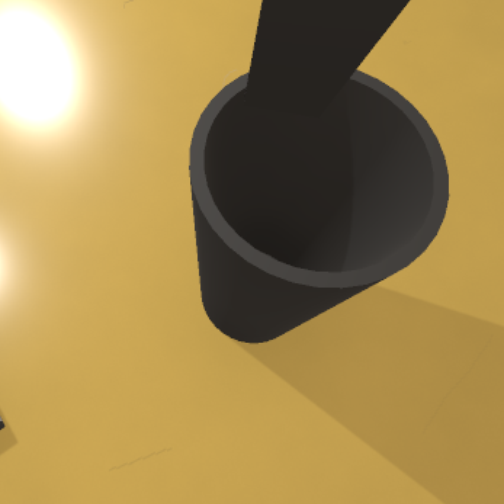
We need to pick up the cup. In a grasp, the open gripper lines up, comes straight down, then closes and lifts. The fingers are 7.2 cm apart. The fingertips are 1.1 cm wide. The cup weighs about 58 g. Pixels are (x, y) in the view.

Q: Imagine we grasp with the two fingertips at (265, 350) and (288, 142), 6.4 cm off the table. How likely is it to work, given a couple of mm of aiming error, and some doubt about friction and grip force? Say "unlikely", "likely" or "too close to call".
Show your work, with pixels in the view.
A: Way in: clear.
The fingers overlap it by 4.9 cm from their tips.
Width at the pads: 5.8 cm
Once gripped, the pads press on it head-on.
Weight: about 58 g
Center of mass: (274, 247), 0.1 cm horizontally from the middle of where it's gripped
The pads can hold that.
Answer: likely
